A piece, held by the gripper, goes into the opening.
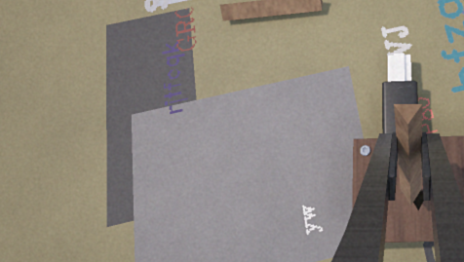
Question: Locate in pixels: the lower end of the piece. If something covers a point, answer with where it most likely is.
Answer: (410, 194)

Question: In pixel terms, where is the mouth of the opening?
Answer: (418, 197)

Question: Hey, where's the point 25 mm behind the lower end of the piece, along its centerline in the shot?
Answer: (409, 161)

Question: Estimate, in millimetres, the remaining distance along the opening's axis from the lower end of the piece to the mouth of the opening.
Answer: Hard to tell when looking along the axis: probably 0 to 13 mm. A look from the side would help.

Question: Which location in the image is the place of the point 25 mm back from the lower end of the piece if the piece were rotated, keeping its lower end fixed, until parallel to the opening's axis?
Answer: (410, 190)

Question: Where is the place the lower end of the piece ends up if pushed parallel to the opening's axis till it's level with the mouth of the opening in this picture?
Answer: (411, 195)

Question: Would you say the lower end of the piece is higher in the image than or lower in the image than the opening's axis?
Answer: higher

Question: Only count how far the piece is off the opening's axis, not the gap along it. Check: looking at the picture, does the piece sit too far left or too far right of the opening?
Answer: Too far left

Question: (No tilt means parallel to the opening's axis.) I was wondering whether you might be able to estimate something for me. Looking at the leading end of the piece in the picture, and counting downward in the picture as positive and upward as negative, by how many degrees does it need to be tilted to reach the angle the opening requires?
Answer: -25°

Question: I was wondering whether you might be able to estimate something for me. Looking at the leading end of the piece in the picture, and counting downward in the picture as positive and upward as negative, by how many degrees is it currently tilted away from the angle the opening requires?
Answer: +25°
